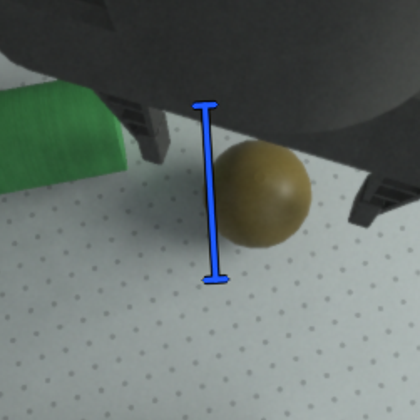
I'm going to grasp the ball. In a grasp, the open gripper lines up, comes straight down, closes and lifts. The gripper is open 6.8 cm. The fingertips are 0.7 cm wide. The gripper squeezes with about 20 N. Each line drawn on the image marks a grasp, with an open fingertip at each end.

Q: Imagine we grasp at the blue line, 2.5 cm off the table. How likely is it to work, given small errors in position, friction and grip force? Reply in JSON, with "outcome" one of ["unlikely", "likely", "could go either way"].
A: {"outcome": "unlikely"}
